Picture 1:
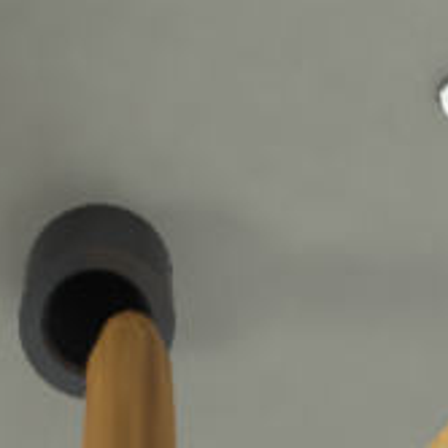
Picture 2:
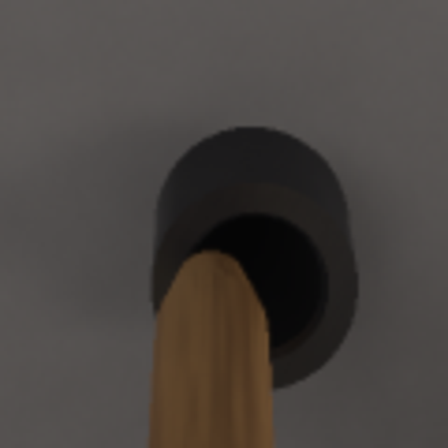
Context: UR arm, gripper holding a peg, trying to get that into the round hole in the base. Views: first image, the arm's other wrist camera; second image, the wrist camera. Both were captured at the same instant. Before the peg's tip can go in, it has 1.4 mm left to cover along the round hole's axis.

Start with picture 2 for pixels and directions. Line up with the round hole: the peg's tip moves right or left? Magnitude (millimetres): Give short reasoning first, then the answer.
Tip at (211, 288), round hole at (254, 287)
Gap along the axis ≈ 1.4 mm
Pushed straight in, it lands at (211, 277)
Its miss has a component of 43.4 px left
Scale that way ≈ 12.32 px/mm
Offset = 43.4 / 12.32 = 3.5 mm
=> Right, 3.5 mm
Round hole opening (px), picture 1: (96, 323)
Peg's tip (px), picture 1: (129, 339)
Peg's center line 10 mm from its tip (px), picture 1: (129, 407)
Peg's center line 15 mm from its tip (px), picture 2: (211, 427)
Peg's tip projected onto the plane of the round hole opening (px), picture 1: (129, 330)
